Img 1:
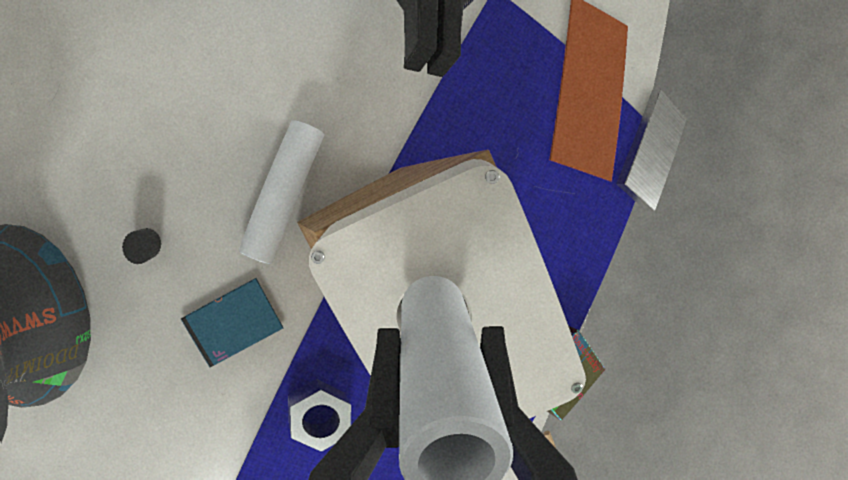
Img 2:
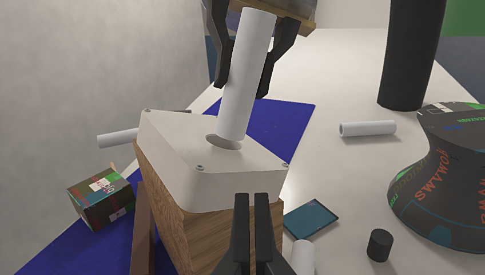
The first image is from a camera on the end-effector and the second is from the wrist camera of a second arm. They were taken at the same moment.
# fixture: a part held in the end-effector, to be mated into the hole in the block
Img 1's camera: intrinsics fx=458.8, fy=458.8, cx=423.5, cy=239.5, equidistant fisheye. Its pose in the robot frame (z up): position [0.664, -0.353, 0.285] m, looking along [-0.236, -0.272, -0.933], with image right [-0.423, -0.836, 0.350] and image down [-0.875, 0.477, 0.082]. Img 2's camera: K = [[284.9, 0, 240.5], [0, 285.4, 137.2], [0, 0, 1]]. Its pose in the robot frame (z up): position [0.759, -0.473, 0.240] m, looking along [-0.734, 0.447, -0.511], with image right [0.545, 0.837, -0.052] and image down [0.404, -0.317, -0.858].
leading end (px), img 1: (432, 305)
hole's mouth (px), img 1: (432, 317)
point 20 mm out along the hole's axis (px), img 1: (434, 342)
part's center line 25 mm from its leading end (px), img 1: (437, 335)
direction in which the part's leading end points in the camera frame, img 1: [-0.04, -0.23, 0.97]
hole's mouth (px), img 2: (224, 141)
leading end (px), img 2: (229, 134)
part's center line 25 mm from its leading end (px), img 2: (237, 101)
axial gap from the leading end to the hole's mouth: 9 mm
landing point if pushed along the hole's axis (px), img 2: (226, 146)
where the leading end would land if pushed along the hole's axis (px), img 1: (432, 295)
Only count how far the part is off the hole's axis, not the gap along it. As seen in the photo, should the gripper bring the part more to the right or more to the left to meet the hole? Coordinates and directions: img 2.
It should bring it more to the left.
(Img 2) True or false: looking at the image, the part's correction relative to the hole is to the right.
False
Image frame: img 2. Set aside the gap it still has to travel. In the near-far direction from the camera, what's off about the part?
It's too near the camera.
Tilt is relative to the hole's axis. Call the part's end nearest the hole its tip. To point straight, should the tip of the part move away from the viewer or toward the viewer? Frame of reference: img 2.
toward
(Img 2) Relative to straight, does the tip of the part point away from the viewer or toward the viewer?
away
